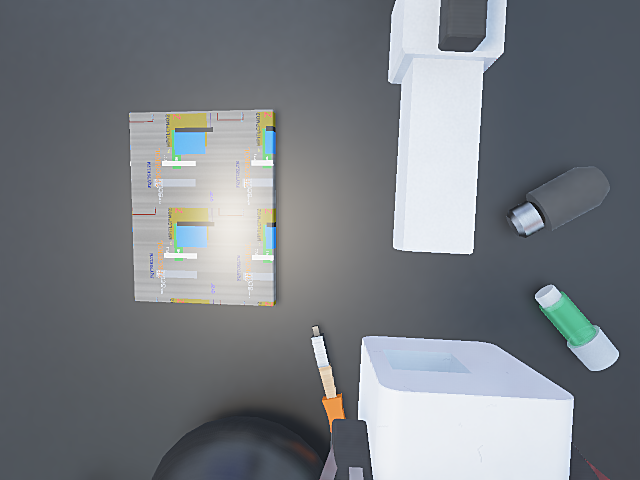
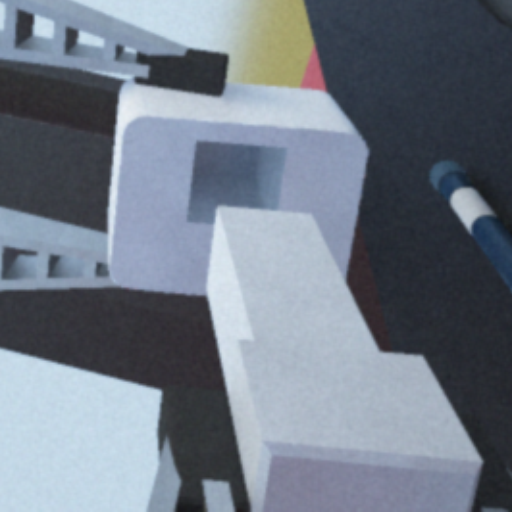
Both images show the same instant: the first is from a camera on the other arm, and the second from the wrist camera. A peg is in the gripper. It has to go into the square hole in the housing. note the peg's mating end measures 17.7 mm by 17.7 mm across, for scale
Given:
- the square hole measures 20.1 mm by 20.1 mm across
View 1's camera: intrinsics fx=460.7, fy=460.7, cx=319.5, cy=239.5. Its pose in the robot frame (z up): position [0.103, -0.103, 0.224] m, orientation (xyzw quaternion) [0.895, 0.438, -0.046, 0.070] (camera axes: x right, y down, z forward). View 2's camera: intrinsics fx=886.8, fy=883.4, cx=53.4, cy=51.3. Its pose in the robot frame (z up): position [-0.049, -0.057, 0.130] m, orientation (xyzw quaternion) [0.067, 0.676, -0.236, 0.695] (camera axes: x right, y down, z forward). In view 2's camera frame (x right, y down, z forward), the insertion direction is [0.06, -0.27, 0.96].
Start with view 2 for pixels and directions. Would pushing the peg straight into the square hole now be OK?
Yes. It's lined up and straight, so slide it straight in.
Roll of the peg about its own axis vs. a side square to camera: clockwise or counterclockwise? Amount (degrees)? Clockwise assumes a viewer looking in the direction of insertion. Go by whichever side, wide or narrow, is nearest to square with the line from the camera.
24 degrees clockwise
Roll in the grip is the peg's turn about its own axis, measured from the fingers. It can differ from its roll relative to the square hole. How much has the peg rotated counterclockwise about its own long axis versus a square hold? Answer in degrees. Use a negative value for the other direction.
0
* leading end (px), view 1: (429,251)
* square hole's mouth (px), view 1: (423,360)
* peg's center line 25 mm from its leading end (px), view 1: (435,159)
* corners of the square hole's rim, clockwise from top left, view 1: (382,349), (450,352), (472,373), (392,369)
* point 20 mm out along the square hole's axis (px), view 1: (427,287)
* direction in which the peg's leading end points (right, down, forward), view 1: [-0.05, 1.00, 0.01]
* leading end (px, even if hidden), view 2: (257,250)
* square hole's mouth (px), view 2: (236,185)
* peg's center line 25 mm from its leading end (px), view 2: (282,323)
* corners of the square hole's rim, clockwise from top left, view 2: (196,140), (287,148), (275,230), (186,222)
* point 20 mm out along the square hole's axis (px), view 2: (249,226)
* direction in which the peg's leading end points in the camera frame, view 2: [0.06, -0.27, 0.96]
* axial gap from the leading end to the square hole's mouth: 29.9 mm
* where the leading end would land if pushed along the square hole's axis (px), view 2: (236,185)
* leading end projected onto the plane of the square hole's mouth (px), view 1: (423,360)
